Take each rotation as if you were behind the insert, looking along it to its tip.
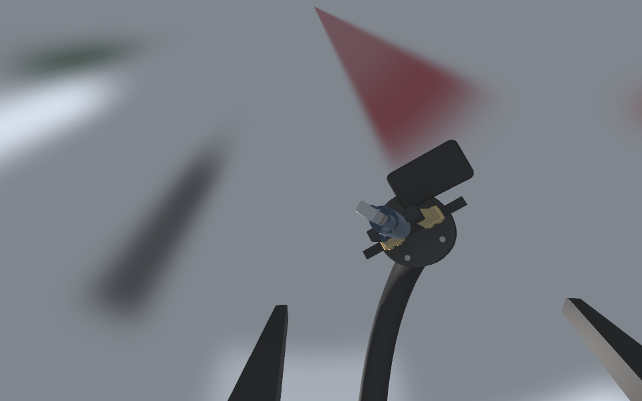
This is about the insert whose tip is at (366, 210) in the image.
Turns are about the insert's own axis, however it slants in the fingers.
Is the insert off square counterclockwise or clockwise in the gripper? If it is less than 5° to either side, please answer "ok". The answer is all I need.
clockwise

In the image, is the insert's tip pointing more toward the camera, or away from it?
toward
